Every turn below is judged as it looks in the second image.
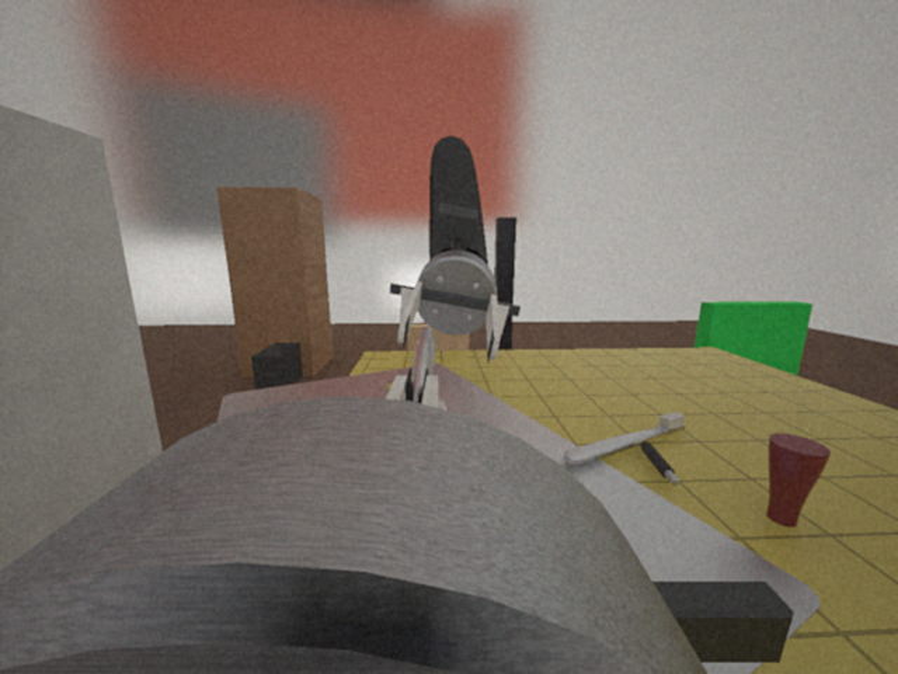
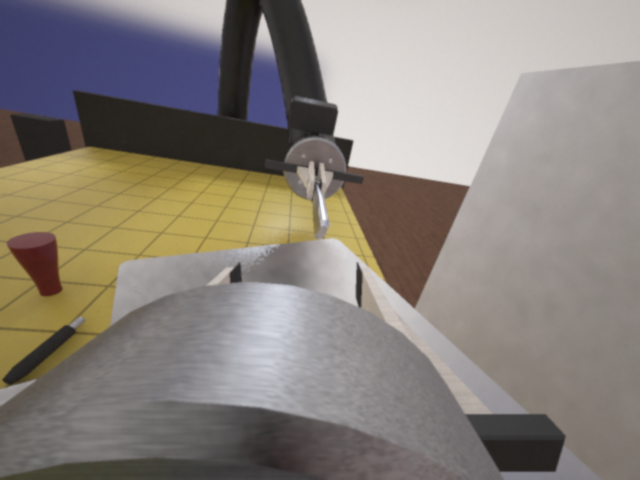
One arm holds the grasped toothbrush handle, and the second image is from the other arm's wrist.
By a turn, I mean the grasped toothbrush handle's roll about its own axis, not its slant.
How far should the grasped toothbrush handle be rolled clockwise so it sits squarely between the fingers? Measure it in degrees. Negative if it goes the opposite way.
-14
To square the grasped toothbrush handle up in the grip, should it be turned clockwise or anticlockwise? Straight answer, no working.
Anticlockwise
